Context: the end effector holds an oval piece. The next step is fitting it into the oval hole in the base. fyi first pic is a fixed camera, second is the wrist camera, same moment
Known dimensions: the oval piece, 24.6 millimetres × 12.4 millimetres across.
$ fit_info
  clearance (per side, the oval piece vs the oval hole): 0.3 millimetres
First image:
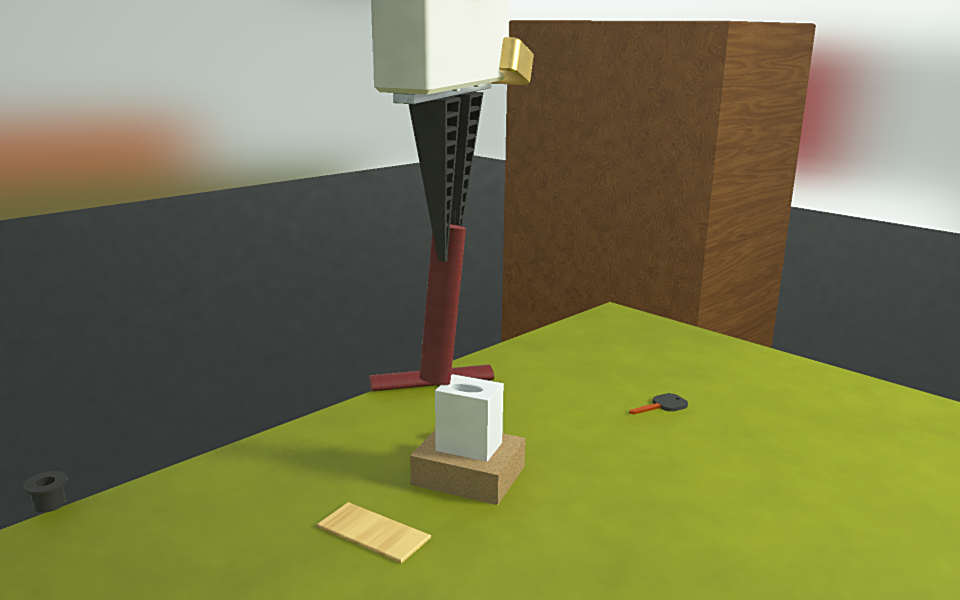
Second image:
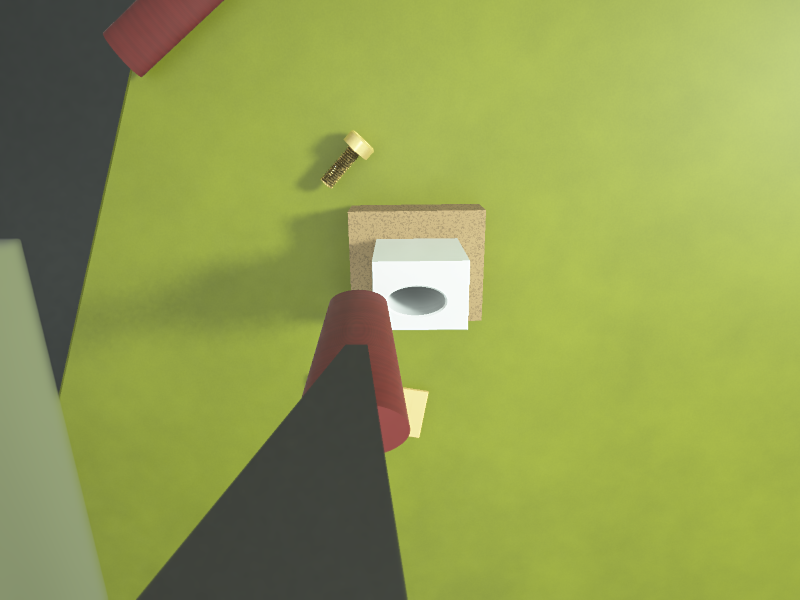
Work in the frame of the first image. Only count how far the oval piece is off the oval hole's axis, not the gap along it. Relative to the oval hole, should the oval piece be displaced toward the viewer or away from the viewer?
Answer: Toward the viewer
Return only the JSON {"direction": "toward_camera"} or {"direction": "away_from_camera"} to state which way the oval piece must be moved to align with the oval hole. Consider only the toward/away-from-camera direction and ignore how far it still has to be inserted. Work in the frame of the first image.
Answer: {"direction": "toward_camera"}
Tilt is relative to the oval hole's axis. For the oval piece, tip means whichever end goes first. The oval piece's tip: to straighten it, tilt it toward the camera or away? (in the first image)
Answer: Away, by 3°.
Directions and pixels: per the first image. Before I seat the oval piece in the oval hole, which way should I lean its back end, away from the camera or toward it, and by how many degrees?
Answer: Toward the camera, by 3 degrees.
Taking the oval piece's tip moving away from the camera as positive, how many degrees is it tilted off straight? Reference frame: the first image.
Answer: -3°
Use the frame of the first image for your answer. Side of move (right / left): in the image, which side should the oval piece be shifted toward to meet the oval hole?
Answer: Right
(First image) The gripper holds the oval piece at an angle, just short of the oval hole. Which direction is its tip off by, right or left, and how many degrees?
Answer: Left, 5 degrees
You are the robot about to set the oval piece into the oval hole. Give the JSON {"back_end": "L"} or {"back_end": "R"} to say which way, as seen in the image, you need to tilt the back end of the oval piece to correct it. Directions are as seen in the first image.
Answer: {"back_end": "L"}
